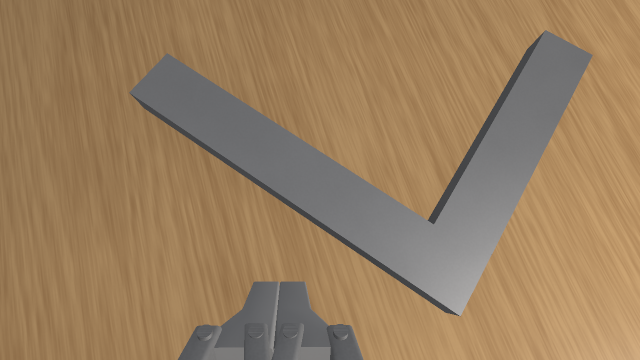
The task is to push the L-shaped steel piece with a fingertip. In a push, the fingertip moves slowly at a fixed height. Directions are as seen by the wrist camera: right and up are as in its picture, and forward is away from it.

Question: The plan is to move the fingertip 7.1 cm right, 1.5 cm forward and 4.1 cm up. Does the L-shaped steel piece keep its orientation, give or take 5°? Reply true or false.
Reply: false

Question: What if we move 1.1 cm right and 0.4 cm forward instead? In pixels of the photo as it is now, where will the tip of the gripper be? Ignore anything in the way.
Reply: (309, 299)

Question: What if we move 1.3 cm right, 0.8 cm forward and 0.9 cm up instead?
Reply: (316, 272)

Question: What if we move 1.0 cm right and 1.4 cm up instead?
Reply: (307, 264)

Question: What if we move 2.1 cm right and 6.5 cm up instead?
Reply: (336, 128)

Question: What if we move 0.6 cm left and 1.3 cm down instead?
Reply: (265, 337)
